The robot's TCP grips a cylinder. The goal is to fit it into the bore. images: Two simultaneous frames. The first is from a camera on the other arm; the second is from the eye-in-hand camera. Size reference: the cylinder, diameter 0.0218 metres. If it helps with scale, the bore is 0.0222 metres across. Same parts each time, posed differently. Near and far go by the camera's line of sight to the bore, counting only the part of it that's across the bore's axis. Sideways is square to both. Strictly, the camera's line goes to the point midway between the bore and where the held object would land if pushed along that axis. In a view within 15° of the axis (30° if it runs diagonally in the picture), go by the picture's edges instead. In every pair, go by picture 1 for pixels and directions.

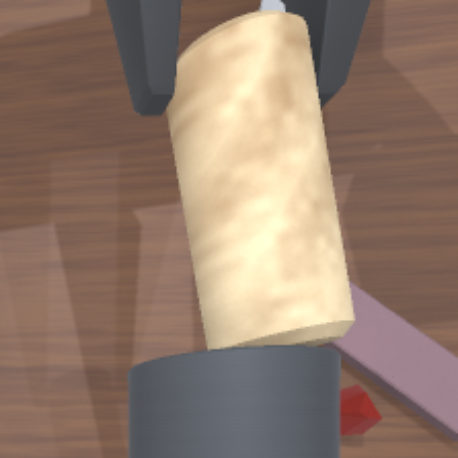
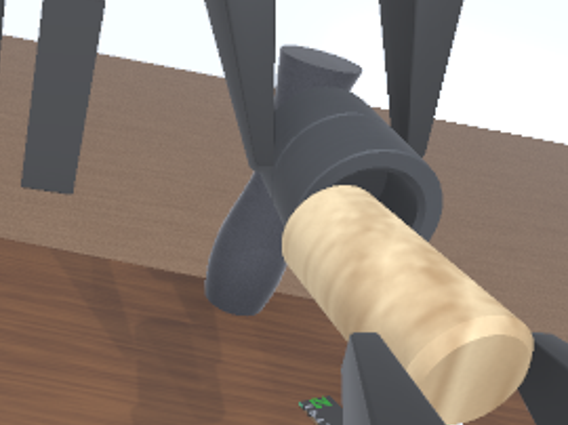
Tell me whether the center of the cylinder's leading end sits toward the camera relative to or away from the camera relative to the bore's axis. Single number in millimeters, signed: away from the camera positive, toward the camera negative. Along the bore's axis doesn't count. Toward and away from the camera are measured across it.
+5

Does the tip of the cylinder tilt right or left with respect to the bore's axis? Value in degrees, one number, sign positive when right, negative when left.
+9

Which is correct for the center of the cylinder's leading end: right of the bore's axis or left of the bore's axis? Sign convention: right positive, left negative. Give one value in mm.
+8

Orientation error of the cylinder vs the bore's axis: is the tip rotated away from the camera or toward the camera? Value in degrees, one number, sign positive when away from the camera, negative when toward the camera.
+5

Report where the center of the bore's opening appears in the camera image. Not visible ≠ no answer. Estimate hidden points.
(227, 364)

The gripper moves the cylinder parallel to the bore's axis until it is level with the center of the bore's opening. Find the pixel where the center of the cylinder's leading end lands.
(279, 363)

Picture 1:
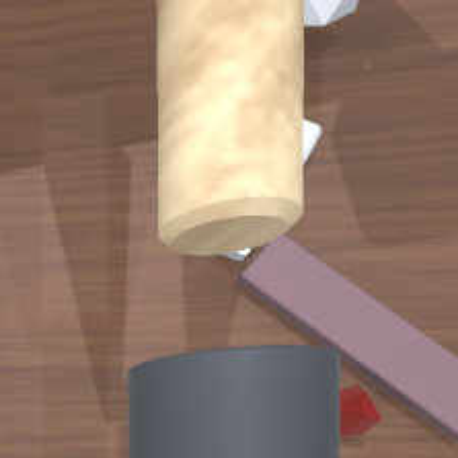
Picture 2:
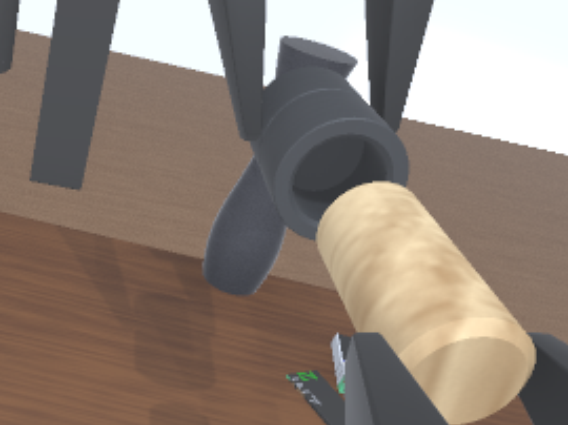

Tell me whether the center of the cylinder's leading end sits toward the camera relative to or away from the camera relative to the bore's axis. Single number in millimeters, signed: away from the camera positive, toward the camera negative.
0

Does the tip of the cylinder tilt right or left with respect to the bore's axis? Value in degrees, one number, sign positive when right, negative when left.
0

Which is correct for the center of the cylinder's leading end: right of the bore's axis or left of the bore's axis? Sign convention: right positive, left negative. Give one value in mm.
0

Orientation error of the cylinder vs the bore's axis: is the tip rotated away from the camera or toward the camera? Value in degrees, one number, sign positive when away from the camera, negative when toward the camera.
0

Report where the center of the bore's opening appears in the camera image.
(227, 364)

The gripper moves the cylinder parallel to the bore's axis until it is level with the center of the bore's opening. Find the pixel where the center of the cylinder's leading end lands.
(227, 364)

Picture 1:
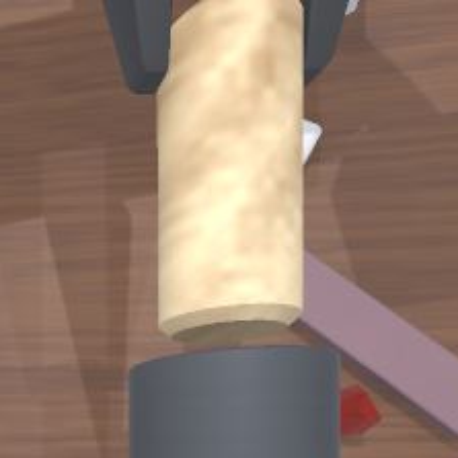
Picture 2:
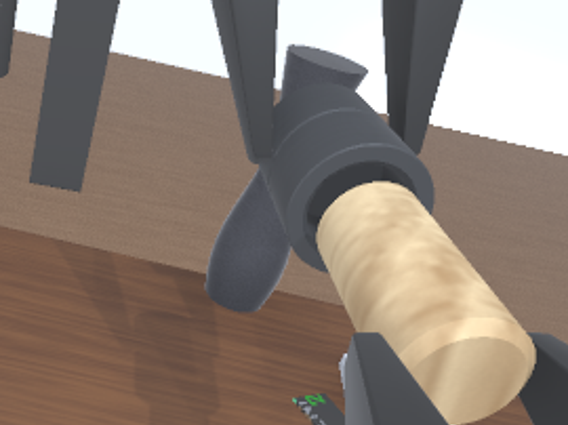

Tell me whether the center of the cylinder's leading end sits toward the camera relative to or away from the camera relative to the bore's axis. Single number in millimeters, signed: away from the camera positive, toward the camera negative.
0

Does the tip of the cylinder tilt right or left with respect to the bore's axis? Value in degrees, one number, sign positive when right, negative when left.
0

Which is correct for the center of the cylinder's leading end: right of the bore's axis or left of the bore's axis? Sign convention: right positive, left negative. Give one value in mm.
0

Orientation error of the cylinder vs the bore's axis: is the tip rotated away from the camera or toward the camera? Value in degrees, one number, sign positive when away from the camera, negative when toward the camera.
0

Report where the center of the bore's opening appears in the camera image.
(227, 364)

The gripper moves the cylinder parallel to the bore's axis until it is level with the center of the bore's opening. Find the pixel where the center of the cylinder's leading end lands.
(227, 364)

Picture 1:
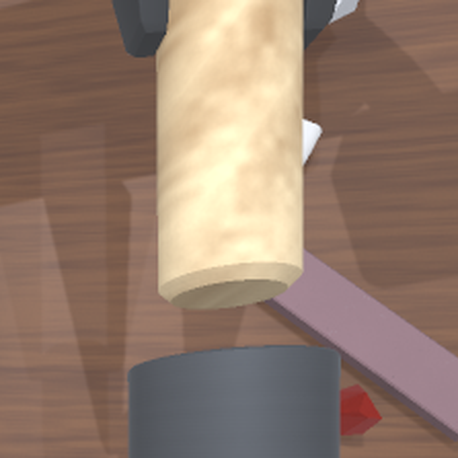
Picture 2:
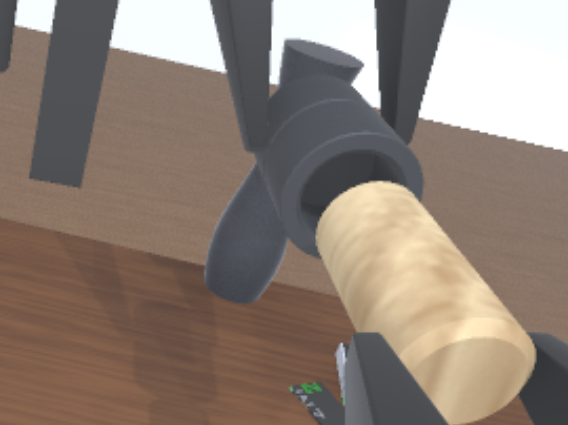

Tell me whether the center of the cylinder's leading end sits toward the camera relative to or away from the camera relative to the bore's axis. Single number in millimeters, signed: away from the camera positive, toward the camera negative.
0

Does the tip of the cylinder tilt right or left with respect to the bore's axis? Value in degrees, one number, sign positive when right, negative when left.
0

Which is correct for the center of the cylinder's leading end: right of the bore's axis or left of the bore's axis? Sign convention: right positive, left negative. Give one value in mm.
0

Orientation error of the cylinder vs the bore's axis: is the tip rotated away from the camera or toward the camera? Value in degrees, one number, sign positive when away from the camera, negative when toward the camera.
0

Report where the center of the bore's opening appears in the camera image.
(227, 364)

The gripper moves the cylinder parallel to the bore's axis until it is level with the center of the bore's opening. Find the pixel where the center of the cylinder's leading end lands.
(227, 364)

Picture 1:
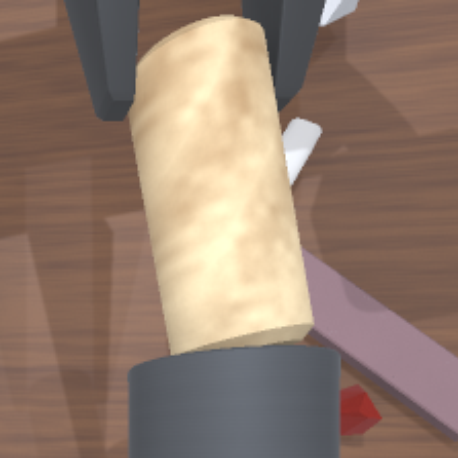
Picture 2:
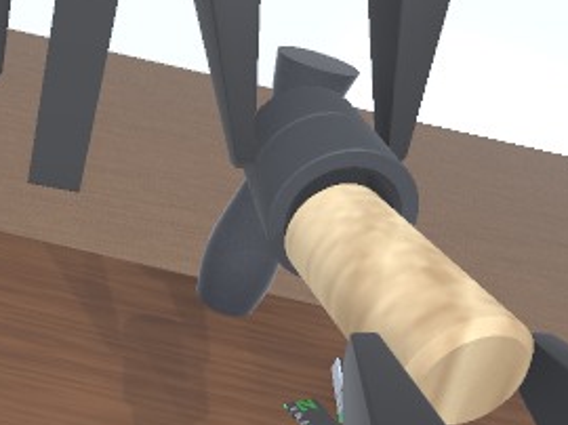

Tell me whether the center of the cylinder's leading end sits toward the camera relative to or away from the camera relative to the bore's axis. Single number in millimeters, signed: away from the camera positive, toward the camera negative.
+2

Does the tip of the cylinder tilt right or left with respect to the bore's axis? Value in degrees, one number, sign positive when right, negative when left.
+9

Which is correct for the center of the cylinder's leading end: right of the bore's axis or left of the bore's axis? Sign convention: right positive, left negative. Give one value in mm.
+2

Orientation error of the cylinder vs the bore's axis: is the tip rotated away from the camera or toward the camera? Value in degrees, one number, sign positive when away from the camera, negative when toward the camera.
+5

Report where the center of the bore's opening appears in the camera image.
(227, 364)

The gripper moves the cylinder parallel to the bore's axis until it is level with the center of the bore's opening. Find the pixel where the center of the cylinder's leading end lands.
(241, 364)

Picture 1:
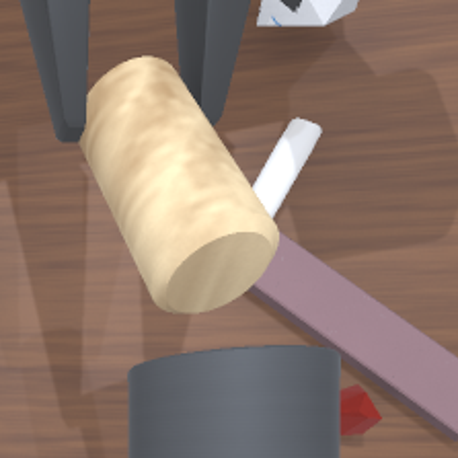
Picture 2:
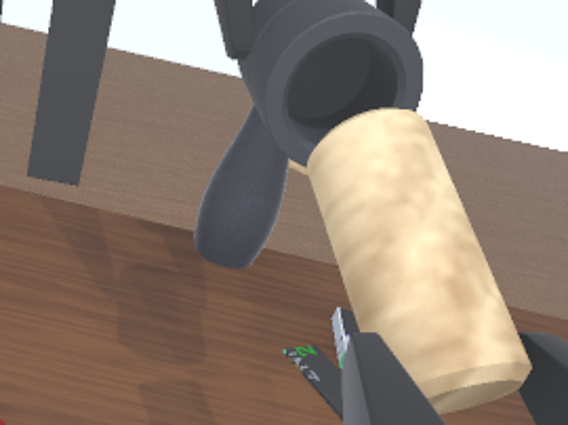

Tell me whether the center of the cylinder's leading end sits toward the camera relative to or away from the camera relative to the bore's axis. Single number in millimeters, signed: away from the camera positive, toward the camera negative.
+3

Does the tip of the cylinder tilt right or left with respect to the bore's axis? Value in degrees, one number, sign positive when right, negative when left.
+21

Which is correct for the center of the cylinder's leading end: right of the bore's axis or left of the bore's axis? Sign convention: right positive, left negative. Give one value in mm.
-1

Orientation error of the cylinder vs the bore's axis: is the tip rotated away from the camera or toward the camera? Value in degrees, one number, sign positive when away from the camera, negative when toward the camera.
-24

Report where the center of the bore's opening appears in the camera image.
(227, 364)

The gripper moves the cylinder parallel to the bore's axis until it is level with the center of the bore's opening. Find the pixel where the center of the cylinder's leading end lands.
(217, 367)
